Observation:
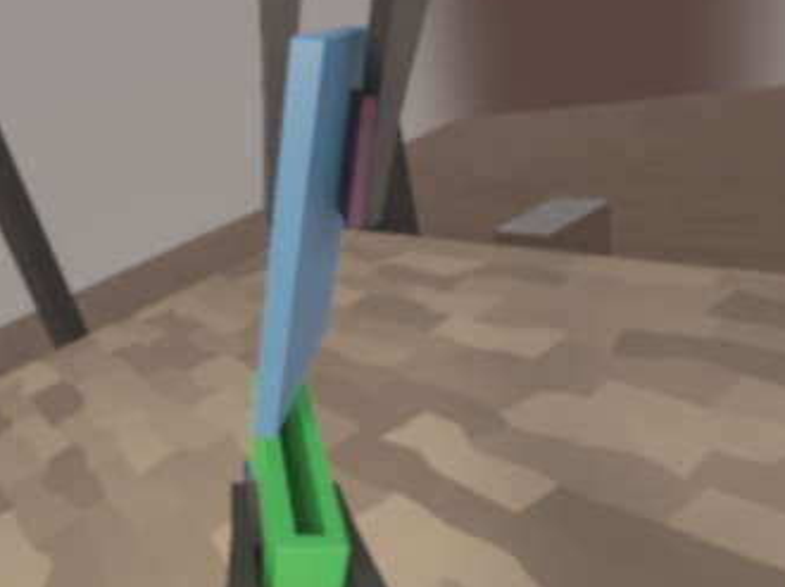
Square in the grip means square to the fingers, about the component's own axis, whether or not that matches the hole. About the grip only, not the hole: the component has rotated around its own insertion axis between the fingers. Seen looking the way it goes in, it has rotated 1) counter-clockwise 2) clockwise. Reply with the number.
2

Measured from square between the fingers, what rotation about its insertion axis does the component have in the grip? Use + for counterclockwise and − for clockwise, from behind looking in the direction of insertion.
-20°

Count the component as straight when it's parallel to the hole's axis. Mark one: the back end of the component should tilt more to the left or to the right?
left

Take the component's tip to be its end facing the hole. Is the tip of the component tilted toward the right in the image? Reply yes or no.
no

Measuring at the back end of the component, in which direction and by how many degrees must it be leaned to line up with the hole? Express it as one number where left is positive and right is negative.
+2°

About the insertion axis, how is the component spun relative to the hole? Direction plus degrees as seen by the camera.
CW 20°

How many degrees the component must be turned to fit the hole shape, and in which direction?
20° counterclockwise

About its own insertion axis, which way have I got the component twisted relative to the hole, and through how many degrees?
Clockwise, through 20 degrees.

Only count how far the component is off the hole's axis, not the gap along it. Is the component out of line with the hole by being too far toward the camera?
No
